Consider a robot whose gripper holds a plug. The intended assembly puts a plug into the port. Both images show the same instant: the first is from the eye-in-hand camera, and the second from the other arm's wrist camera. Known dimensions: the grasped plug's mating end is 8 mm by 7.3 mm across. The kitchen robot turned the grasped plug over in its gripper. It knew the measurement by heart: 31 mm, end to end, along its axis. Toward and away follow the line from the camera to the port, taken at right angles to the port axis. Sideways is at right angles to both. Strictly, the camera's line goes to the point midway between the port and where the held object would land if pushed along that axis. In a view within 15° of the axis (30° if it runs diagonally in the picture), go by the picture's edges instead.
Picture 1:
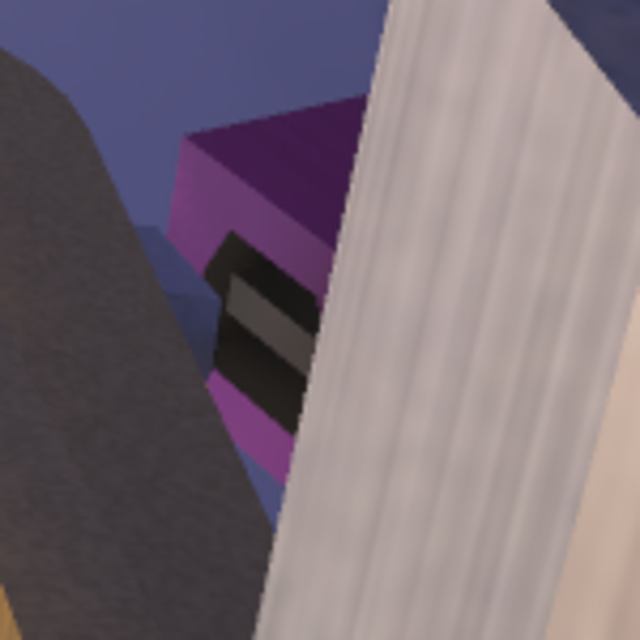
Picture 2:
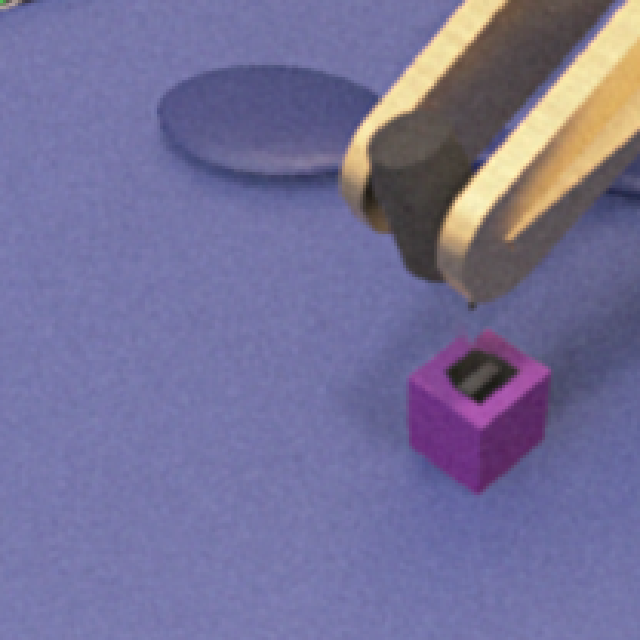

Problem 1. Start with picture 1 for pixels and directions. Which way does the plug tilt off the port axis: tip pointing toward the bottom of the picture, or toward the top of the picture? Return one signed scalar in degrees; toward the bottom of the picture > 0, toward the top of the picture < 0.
16
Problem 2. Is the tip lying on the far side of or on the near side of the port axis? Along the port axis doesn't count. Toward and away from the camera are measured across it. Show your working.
Picture 1: tip at [165, 330], port at [261, 331]
Picture 2: tip at [472, 316], port at [479, 373]
Let g be the gap along the axis, d the offset away from picture 1's camera, and s the offset downward in picture 1
s ≈ -1.1 mm
In picture 1 it looks 4.0 mm out along the axis: 0.8 g + 0.6 d = 4.0
In picture 2 it looks 7.7 mm out along the axis: 0.66 g - 0.75 d + 0.03 s = 7.7
Solving: g = 7.7 mm, d = -3.6 mm
So: near side
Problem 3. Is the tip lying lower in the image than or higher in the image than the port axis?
higher
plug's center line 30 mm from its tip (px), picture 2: [410, 144]
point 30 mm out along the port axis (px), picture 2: [487, 211]
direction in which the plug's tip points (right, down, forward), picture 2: [0.32, 0.61, 0.73]
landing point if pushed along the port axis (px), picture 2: [471, 354]
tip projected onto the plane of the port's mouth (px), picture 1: [297, 295]
